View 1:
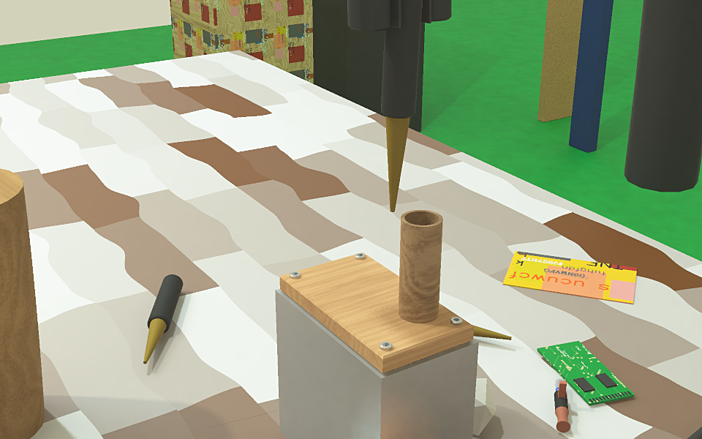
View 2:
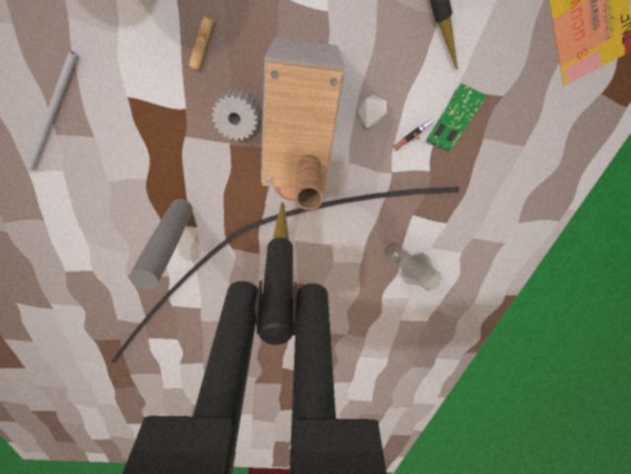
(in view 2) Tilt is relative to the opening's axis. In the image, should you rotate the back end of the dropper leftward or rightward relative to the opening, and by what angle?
Leftward, 2°
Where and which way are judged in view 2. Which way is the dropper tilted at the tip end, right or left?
Left
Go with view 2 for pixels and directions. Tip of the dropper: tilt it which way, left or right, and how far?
2° to the right
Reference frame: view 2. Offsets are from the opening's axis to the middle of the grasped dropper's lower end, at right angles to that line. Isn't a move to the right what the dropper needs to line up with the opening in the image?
Yes
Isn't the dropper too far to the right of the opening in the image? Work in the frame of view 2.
No
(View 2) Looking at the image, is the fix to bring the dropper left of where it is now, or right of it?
The fix is to bring it right.
